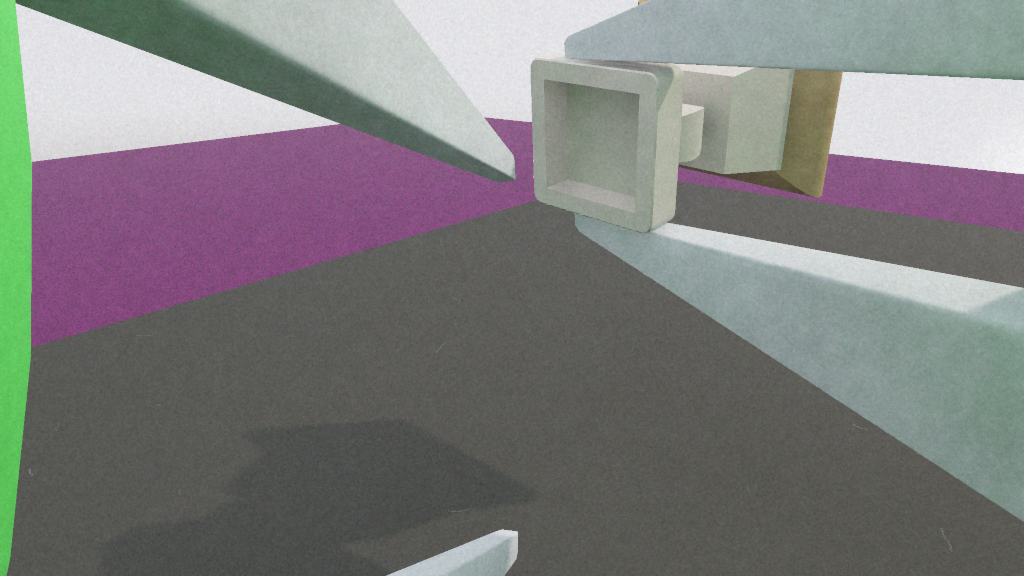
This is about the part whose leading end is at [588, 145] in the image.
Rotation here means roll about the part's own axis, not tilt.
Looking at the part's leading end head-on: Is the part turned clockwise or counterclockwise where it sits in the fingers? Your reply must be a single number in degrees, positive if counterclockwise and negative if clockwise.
-4
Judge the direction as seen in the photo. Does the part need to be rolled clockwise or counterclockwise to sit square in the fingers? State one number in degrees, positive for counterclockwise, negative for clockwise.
4
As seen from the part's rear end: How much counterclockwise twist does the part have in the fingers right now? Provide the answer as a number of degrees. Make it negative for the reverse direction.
4
